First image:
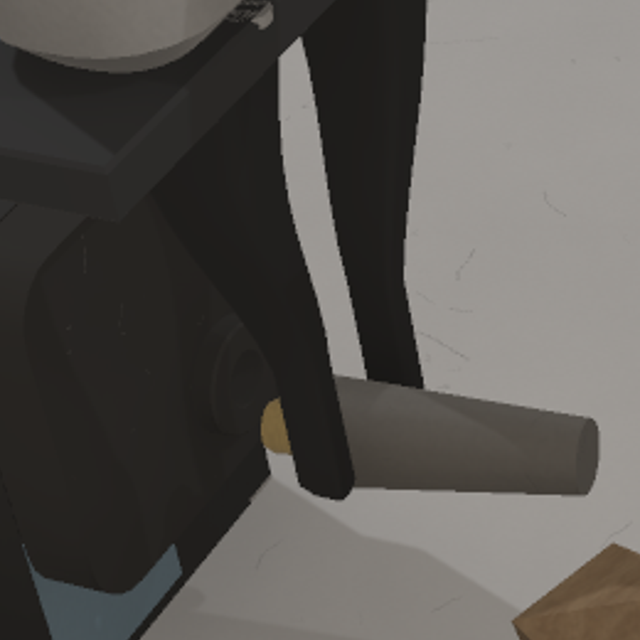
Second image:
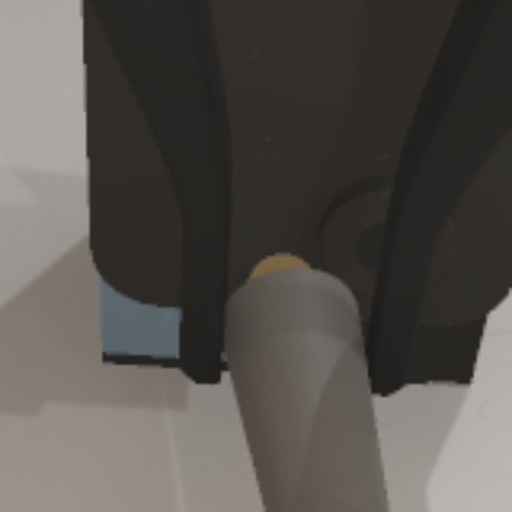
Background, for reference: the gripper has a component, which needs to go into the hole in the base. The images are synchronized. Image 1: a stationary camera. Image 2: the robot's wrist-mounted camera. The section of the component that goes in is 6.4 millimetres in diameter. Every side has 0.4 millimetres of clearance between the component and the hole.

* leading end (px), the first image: (271, 424)
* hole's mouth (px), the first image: (247, 378)
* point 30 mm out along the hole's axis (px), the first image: (468, 424)
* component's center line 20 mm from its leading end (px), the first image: (434, 441)
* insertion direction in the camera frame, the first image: [-0.93, -0.19, 0.33]
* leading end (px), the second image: (280, 276)
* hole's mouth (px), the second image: (388, 249)
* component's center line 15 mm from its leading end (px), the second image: (302, 386)
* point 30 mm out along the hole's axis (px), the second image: (401, 460)
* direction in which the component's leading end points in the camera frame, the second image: [-0.15, -0.72, 0.68]
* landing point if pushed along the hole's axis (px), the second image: (282, 207)
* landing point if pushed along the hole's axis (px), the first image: (189, 407)
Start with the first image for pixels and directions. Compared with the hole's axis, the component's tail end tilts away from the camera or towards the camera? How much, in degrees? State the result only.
away, 6.2°
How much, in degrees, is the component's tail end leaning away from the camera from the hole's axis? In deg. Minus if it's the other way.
6.2
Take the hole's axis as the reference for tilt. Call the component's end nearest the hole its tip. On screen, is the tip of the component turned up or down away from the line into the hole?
down
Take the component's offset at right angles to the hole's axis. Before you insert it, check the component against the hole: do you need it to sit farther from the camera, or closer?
Farther
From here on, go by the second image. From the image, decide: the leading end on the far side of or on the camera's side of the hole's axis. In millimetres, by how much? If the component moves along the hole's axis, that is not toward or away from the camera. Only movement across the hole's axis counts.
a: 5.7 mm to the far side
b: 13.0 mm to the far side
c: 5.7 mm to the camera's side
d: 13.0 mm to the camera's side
c
